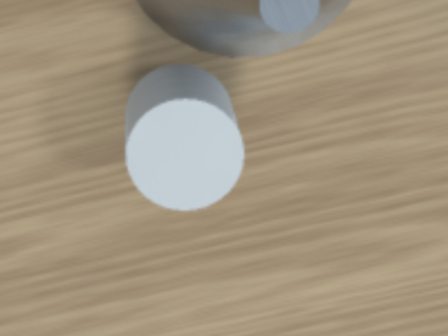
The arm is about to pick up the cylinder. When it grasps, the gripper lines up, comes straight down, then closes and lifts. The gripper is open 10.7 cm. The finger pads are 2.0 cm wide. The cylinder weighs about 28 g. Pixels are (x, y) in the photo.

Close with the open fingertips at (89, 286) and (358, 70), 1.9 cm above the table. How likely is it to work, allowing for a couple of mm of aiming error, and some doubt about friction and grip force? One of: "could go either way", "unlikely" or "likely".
could go either way
